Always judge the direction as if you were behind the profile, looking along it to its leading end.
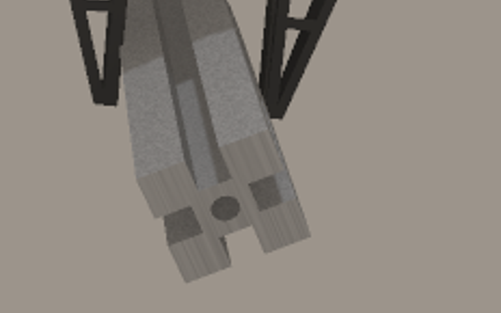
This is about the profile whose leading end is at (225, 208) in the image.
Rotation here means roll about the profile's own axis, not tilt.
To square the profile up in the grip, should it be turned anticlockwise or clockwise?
anticlockwise

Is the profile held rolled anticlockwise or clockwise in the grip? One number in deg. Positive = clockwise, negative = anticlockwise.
29
